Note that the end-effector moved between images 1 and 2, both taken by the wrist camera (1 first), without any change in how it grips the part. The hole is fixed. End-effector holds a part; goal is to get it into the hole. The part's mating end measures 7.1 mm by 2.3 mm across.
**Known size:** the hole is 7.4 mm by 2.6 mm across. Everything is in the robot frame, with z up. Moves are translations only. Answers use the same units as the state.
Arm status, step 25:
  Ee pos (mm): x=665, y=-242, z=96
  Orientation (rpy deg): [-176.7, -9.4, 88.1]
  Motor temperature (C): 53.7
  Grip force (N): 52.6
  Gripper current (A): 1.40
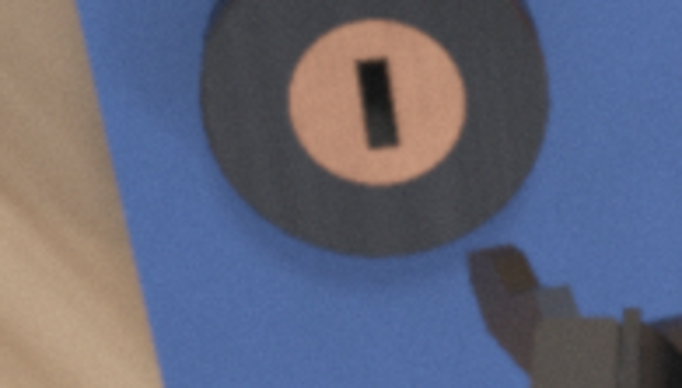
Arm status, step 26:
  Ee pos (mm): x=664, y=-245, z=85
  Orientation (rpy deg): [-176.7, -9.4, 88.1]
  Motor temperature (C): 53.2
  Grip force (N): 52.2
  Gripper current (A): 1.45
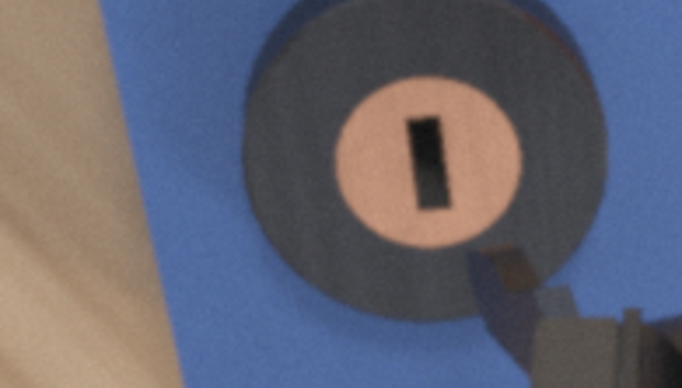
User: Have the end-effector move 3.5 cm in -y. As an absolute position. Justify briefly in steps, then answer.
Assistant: Now at x=664, y=-245, z=85
Move by x=0, y=-35, z=0
x: 664 + 0 = 664
y: -245 - 35 = -280
z: 85 + 0 = 85
=> x=664, y=-280, z=85
